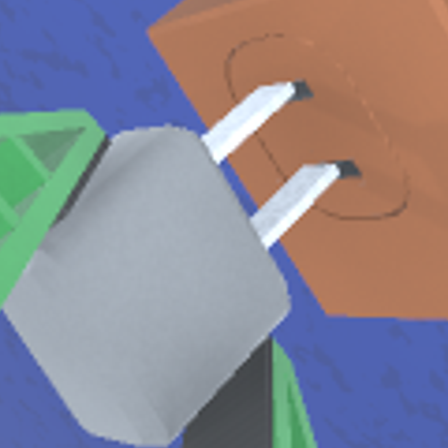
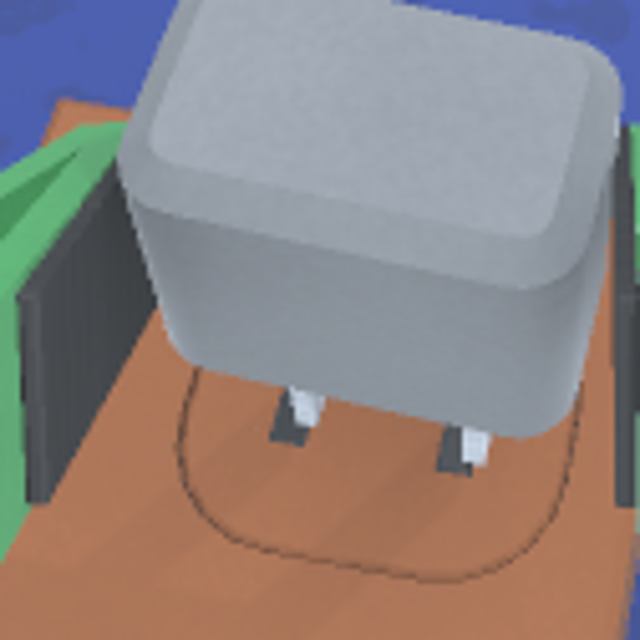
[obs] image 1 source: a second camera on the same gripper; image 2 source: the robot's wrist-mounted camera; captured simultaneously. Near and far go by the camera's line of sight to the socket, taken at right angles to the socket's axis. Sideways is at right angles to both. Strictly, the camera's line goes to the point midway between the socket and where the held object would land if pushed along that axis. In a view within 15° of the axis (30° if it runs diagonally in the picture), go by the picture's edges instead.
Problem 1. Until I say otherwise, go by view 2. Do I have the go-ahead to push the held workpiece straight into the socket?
Not yet. Turn the held workpiece 2.3° counterclockwise, as seen from its tail end. Move the held workpiece 1.5 mm left and 0.7 mm away from the camera. Then guide it straight in.
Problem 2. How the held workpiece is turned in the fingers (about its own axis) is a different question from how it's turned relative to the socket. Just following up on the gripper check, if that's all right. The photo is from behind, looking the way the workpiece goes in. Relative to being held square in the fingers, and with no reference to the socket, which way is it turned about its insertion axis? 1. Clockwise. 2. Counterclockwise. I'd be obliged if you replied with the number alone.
1
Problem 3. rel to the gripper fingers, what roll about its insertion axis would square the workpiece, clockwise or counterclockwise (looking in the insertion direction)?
counterclockwise
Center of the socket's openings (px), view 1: (314, 131)
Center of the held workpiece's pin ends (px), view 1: (301, 128)
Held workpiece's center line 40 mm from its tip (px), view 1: (87, 333)
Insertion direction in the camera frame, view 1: [0.60, -0.55, 0.58]
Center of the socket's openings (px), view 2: (381, 410)
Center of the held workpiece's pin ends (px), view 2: (401, 406)
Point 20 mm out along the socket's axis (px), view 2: (361, 293)
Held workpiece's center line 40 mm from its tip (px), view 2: (375, 139)
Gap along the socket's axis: 1.7 mm
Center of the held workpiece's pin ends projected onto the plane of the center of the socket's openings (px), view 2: (402, 415)
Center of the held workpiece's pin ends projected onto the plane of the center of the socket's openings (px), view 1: (308, 121)
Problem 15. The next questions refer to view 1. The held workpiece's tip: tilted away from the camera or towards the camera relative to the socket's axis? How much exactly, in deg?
Away, 0.6°
